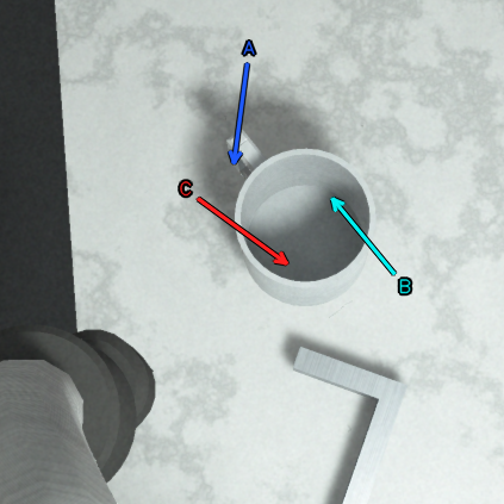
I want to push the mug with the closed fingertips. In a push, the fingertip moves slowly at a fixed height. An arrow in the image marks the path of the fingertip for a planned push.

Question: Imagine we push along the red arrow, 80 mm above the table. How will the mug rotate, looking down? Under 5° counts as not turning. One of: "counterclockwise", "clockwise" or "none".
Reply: counterclockwise
